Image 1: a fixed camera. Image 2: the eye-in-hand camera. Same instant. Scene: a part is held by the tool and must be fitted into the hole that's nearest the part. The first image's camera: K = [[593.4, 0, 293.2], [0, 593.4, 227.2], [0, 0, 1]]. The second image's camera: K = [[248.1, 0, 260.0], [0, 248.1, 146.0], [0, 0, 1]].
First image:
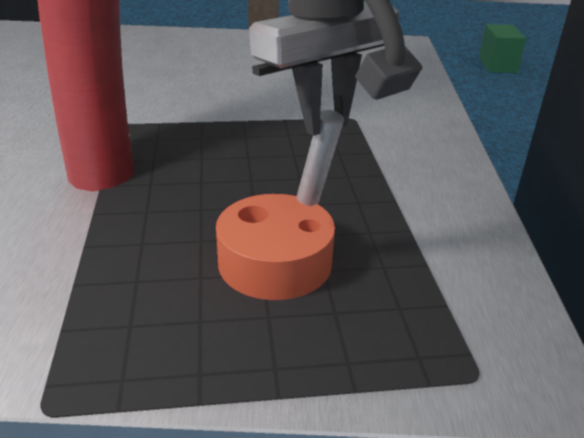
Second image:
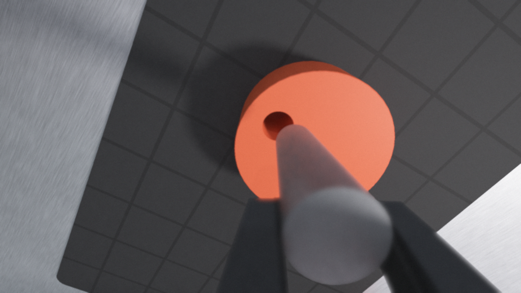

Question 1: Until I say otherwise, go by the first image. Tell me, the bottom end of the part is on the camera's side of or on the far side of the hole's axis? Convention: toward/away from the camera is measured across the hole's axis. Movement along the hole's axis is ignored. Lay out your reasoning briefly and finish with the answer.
The first image: tip at [308, 198], hole at [309, 225]
The second image: tip at [294, 143], hole at [278, 126]
Let g be the gap along the axis, d the offset away from the first image's camera, and s the offset to the right in the first image
s ≈ -2.6 mm
In the first image it looks 24.6 mm out along the axis: 0.82 g + 0.57 d = 24.6
In the second image it looks 7.7 mm across the axis (right is positive): -0.75 d - 0.66 s = 7.7
Solving: g = 35.5 mm, d = -8.0 mm
So: Camera's side

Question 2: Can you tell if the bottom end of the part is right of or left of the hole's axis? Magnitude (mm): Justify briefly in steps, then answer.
Tip at [308, 198], hole at [309, 225]
Gap along the axis ≈ 35.4 mm
Pushed straight in, it lands at [306, 230]
Its miss has a component of 2.8 px left
Scale that way ≈ 1.06 px/mm
Offset = 2.8 / 1.06 = 2.6 mm
So: Left, 2.6 mm

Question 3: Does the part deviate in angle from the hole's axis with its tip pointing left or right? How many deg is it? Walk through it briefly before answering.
Tip at [308, 198]
50 mm back along its center line: [320, 154]
If it were straight, that would be at [310, 148]
The difference has a component of 10.4 px right
At about 1.18 px/mm, that's 10.4 / 1.18 = 8.8 mm
Its back end leans asin(8.8 / 50) = 10° that way, so its tip points left
So: Left, 10°

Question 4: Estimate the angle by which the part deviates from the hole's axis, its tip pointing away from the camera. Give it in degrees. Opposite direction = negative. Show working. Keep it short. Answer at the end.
Tip at [308, 198]
50 mm back along its center line: [320, 154]
If it were straight, that would be at [310, 148]
The difference has a component of 4.4 px towards the camera
At about 0.55 px/mm, that's 4.4 / 0.55 = 8.0 mm
Its back end leans asin(8.0 / 50) = 9° that way, so its tip points away from the camera
So: +9

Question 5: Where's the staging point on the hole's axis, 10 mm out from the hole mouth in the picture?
[309, 216]

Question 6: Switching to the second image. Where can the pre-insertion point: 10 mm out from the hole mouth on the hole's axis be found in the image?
[278, 132]

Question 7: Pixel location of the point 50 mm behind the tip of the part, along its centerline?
[307, 173]

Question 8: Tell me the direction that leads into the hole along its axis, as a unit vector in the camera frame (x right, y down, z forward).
[0.02, -0.44, 0.90]

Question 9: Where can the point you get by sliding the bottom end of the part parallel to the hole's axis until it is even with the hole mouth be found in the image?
[289, 120]
